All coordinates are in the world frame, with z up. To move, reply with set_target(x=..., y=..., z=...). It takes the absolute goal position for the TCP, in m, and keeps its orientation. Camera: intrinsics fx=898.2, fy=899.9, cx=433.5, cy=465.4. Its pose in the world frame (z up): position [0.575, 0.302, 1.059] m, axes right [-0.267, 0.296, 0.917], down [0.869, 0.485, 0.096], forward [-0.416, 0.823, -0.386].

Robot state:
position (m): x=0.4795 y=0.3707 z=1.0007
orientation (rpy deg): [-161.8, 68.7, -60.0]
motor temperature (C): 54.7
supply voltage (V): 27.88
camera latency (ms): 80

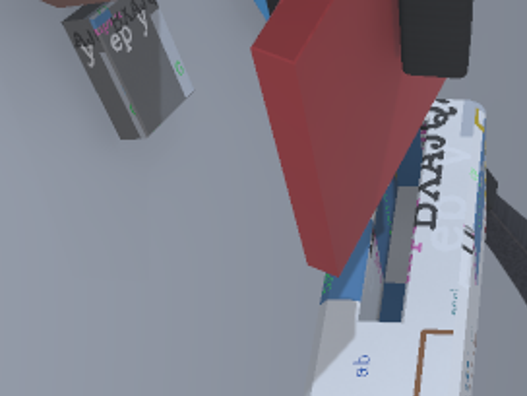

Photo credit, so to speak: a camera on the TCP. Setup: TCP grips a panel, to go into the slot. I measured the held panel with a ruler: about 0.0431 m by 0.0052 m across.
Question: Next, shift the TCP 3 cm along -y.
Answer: set_target(x=0.4795, y=0.3407, z=1.0007)

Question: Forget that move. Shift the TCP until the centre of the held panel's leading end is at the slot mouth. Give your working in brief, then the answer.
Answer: Now at x=0.4795 y=0.3707 z=1.0007
Move by x=-0.0026 y=0.0140 z=-0.0042
x: 0.4795 - 0.0026 = 0.4769
y: 0.3707 + 0.0140 = 0.3847
z: 1.0007 - 0.0042 = 0.9965
=> set_target(x=0.4769, y=0.3847, z=0.9965)
